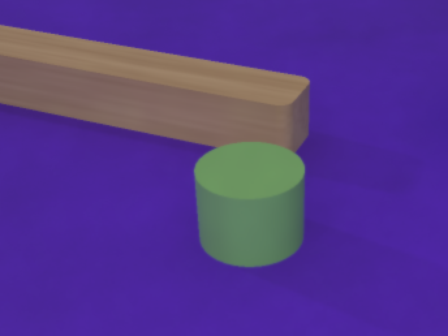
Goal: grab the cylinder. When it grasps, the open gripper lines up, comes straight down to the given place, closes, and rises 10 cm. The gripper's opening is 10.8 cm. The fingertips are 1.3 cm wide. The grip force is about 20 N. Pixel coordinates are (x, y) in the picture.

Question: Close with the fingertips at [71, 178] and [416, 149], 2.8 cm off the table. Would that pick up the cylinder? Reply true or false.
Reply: false
